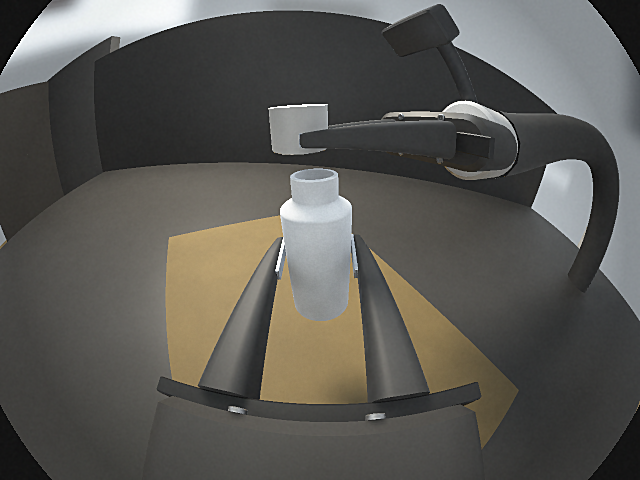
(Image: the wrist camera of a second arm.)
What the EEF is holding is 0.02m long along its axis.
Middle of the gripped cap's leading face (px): (300, 147)
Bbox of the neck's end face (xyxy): [291, 168, 337, 180]
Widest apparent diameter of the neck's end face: 46 px
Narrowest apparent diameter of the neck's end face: 12 px
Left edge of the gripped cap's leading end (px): (272, 150)
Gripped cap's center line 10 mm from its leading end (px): (299, 126)
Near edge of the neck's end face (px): (315, 180)
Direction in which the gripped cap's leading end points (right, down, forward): [0.02, 0.81, 0.59]
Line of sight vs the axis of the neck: 75°
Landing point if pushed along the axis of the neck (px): (301, 167)

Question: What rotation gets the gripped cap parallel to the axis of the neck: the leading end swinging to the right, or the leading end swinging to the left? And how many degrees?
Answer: Right, 1°

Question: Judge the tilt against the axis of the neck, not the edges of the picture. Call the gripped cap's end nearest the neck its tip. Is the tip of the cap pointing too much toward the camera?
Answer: No

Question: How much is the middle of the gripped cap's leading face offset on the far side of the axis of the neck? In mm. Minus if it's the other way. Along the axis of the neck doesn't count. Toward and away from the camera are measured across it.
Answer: 12.9

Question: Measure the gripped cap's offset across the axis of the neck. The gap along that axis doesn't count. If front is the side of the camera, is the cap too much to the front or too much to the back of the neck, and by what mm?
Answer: Too much to the back, 12.9 mm.
